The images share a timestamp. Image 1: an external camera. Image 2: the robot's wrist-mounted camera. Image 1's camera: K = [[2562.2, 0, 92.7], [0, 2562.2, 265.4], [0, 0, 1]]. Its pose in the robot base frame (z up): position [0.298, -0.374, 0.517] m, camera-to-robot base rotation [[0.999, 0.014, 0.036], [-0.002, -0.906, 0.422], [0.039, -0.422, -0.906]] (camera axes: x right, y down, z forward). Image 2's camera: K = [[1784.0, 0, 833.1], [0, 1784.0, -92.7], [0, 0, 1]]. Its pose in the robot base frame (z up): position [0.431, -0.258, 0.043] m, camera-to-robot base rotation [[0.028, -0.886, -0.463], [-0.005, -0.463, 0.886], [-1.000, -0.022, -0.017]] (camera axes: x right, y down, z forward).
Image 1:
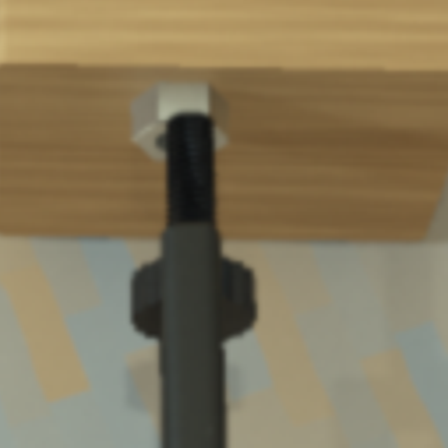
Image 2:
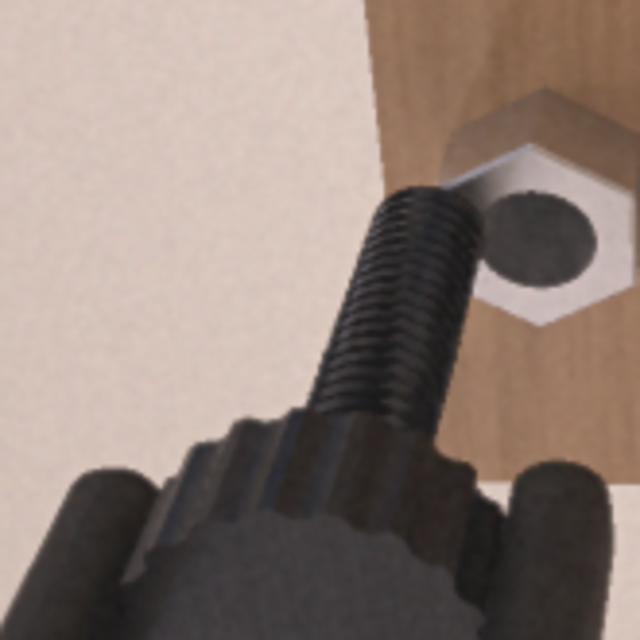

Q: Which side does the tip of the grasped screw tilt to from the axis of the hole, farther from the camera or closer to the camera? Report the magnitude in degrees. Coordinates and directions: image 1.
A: Closer, 0.4°
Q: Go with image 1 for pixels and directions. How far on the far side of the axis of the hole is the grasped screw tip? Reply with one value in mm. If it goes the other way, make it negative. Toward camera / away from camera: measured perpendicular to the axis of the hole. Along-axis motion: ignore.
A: -8.9
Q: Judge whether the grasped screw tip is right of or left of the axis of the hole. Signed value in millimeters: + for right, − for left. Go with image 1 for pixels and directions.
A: +1.8
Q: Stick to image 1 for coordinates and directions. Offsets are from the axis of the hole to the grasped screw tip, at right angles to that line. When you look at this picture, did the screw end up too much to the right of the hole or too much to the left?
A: right
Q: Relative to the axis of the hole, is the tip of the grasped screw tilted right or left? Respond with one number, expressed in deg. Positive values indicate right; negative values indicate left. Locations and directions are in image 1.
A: +0.1
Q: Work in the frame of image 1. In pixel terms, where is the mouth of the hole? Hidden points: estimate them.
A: [180, 141]
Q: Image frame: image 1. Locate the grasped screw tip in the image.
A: [189, 121]
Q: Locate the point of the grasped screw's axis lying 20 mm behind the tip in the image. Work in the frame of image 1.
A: [191, 213]
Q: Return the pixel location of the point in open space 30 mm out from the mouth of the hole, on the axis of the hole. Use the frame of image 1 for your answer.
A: [183, 278]
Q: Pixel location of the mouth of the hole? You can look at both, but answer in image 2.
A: [536, 240]
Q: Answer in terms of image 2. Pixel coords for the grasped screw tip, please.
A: [429, 229]
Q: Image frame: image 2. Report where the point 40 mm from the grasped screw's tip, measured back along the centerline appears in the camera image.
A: [313, 611]
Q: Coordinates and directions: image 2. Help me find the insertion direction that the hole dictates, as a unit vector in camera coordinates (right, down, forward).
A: [0.00, -0.46, 0.89]
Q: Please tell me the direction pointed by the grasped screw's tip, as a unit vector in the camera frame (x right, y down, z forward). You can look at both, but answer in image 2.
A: [-0.01, -0.46, 0.89]
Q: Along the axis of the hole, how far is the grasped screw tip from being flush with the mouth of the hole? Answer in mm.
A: 0.2 mm
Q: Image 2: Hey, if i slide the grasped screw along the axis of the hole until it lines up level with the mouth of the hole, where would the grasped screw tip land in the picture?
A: [429, 227]
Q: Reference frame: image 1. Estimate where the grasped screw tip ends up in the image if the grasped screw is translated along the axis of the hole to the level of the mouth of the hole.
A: [189, 120]
